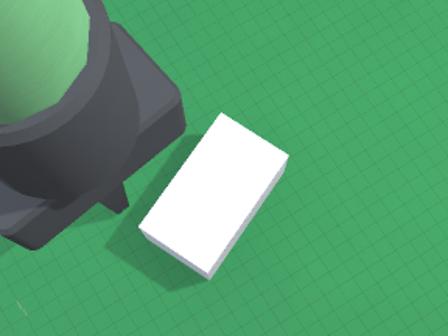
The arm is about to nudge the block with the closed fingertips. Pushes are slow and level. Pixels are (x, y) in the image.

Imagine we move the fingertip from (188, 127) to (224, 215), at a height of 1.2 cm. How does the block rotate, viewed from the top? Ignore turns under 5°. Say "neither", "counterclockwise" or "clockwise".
clockwise
